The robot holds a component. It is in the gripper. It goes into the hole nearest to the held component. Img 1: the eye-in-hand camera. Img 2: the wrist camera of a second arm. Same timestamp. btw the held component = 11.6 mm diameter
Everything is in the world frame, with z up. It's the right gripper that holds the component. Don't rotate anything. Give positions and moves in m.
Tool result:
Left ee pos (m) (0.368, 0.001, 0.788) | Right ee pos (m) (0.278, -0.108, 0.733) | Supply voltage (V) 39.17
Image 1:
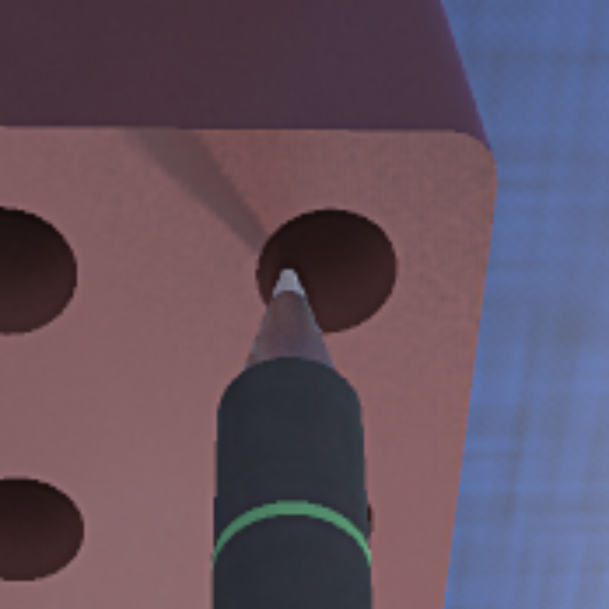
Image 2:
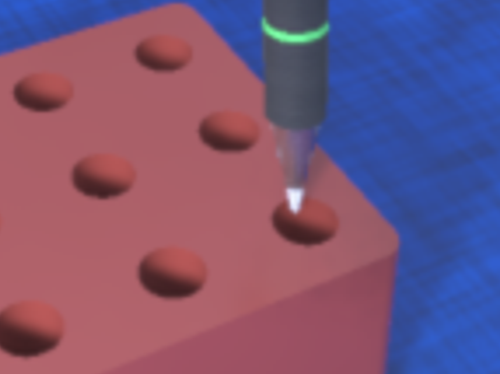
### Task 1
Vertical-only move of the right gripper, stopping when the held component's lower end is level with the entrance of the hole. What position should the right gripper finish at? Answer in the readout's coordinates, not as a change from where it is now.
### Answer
(0.278, -0.108, 0.733)
